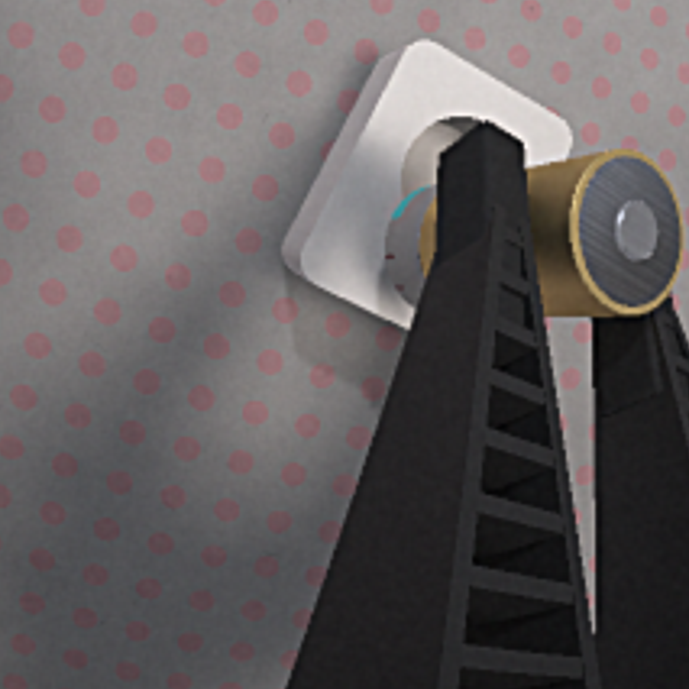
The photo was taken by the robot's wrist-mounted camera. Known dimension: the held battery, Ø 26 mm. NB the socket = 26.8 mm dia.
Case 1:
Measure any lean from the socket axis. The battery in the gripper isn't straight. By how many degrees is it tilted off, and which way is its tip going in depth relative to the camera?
15°, tip toward the camera

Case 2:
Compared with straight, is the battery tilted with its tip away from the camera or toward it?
It's tilted with its tip toward the camera.

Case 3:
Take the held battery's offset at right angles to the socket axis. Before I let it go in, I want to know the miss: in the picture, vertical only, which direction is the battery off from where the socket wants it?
Down

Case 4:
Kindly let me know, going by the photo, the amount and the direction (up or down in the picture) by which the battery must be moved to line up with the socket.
Up, 14.7 mm

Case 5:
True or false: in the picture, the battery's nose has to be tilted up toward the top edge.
True

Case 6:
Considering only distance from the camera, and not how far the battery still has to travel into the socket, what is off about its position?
It is too close to the camera
